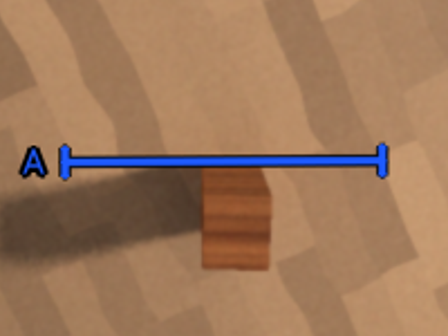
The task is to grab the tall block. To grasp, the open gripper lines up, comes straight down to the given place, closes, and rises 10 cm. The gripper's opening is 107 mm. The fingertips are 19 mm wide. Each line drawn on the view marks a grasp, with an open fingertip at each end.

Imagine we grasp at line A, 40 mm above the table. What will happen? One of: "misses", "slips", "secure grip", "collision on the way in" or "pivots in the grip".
secure grip
